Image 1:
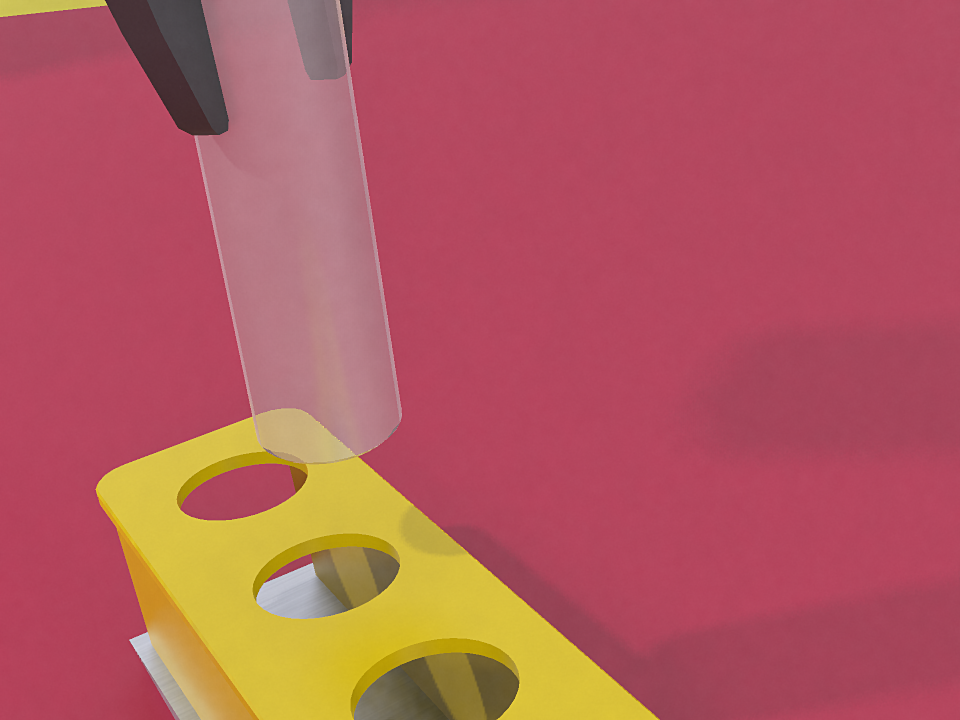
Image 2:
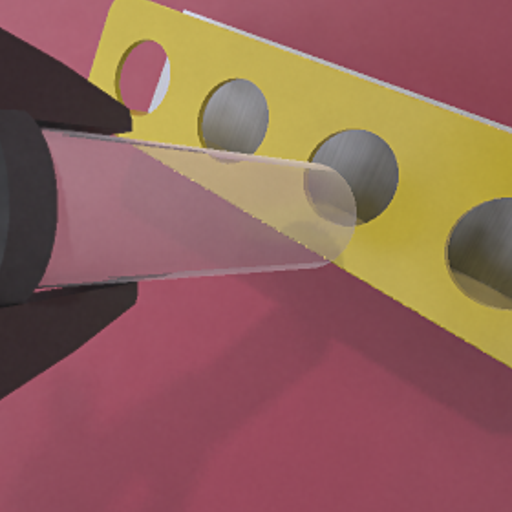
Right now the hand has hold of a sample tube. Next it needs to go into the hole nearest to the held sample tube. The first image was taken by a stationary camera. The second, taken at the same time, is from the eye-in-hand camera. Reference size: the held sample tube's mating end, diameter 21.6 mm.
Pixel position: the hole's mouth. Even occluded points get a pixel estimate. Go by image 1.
(326, 574)

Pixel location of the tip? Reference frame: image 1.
(330, 427)

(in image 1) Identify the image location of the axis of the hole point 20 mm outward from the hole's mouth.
(298, 458)

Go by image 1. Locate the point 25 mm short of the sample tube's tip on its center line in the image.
(303, 276)

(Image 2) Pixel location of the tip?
(309, 216)

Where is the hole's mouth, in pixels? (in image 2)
(348, 178)

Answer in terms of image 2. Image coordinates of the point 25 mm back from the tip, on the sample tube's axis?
(232, 213)

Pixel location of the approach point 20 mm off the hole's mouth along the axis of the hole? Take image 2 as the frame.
(307, 175)

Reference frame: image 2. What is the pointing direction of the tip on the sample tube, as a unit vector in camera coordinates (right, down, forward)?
[0.76, -0.03, 0.65]

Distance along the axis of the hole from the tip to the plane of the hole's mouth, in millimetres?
20.5 mm

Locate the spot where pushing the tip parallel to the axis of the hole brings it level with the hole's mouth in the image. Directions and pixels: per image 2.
(350, 214)

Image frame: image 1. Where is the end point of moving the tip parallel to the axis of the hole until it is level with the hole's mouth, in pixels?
(356, 544)

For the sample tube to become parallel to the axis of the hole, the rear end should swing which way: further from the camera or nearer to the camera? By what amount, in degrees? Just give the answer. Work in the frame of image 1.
5 deg further

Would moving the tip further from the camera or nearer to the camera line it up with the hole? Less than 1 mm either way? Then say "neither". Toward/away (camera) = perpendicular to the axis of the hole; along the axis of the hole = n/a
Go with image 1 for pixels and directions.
Nearer

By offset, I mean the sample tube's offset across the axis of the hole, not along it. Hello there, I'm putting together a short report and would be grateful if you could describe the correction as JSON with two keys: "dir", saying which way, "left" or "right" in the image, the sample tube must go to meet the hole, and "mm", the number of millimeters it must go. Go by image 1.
{"dir": "left", "mm": 5.4}

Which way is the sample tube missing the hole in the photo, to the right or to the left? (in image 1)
It's missing it to the right.

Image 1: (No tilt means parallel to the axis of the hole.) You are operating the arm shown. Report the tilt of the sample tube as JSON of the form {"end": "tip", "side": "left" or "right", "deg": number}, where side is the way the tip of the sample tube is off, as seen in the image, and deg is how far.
{"end": "tip", "side": "left", "deg": 2}

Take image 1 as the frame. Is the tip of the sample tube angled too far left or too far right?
Too far left
